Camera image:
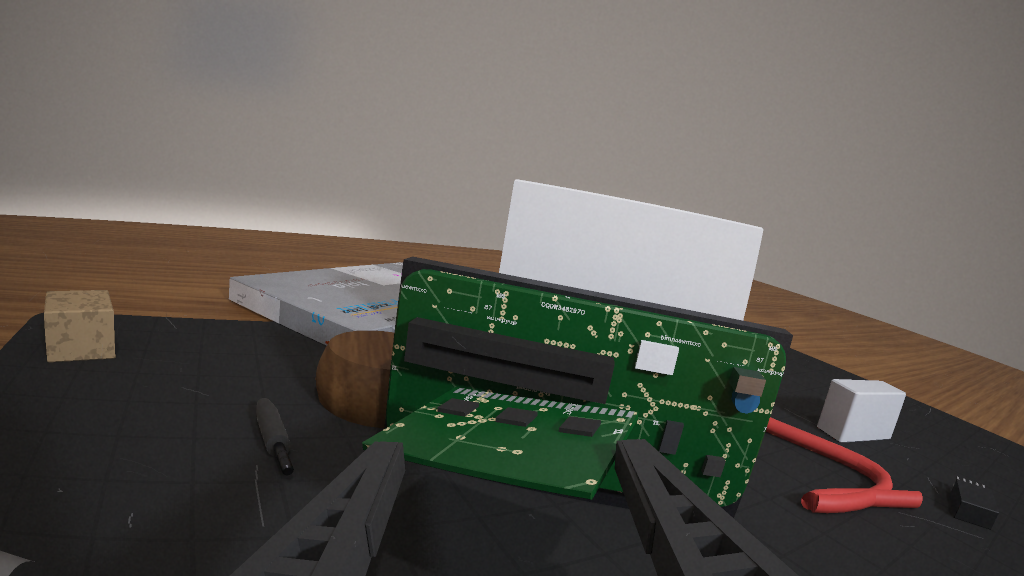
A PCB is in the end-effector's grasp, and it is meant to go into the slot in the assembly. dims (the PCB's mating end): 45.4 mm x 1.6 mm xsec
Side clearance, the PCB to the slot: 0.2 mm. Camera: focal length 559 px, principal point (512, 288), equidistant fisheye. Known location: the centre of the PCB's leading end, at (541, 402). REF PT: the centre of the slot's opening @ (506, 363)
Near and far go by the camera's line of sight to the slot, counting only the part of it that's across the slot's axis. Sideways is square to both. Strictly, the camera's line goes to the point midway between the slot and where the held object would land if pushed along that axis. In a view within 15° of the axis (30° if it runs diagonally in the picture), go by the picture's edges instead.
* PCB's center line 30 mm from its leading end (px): (485, 454)
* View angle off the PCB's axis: 28°
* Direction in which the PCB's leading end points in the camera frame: [0.40, -0.14, 0.91]
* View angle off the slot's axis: 20°
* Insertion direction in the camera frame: [0.15, -0.17, 0.97]
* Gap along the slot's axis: 15.5 mm
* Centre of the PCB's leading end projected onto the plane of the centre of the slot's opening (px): (548, 381)

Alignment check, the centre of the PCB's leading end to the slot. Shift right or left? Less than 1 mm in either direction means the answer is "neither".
Left

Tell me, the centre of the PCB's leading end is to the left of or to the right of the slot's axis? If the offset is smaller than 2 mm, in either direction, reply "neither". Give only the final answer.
Right

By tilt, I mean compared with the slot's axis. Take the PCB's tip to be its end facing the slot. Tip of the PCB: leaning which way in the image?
Right

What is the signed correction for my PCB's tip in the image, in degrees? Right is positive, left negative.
-14°

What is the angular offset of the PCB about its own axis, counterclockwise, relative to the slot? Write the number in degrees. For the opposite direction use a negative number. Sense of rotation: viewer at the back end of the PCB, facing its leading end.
10

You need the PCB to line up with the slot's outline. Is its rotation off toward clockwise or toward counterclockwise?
It's off toward counterclockwise.
